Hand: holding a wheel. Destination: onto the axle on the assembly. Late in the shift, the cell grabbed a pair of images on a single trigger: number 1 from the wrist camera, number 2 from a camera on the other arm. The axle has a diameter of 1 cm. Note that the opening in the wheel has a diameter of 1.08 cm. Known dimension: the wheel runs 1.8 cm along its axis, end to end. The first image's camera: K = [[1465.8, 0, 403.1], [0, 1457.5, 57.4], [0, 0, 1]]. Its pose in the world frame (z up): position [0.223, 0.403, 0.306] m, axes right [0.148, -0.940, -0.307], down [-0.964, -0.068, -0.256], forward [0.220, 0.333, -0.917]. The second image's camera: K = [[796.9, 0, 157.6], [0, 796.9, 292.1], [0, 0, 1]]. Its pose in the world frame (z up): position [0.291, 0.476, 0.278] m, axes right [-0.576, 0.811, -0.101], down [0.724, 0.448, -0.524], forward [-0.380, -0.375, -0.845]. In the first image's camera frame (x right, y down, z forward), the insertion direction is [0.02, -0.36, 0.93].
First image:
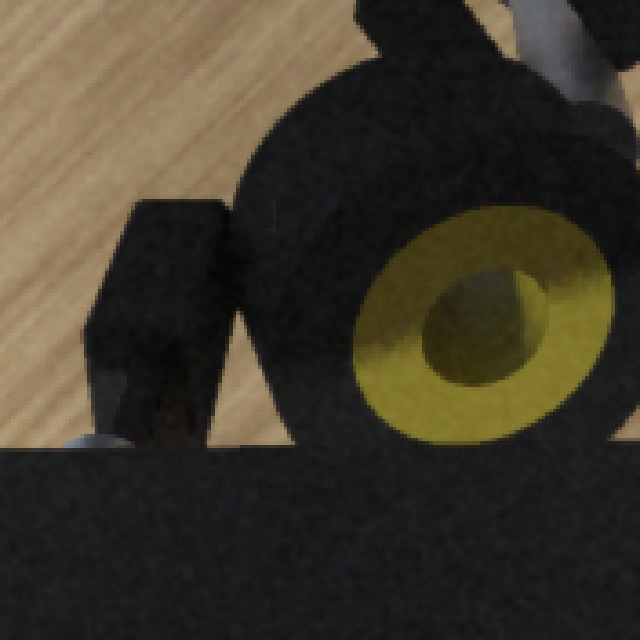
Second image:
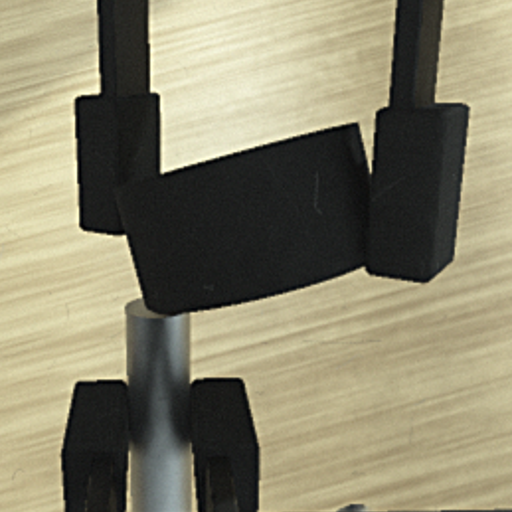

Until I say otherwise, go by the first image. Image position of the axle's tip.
[586, 151]

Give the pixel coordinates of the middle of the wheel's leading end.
[416, 222]

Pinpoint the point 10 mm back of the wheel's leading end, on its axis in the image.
[453, 277]

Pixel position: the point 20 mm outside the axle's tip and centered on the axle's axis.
[610, 255]

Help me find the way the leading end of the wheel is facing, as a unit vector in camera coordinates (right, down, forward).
[-0.30, -0.37, 0.88]

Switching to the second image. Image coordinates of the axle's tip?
[157, 306]

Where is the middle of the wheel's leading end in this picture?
[264, 280]

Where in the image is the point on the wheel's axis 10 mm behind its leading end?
[247, 212]

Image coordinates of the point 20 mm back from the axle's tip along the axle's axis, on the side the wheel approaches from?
[155, 175]

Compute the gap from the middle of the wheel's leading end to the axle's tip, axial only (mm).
6

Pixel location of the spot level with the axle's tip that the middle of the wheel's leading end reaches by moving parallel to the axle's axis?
[263, 316]

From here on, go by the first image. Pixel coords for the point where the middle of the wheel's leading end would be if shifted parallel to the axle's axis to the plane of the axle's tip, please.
[417, 195]

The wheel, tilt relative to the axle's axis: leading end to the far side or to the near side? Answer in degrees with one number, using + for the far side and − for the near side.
-3.8

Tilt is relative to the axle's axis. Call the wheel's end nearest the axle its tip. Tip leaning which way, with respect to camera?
Toward the camera.

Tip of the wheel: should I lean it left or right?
Right.

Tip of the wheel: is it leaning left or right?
Left.

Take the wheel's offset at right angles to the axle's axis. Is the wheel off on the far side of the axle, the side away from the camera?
Yes

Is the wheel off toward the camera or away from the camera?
away from the camera

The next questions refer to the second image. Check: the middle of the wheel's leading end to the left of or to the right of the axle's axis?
right
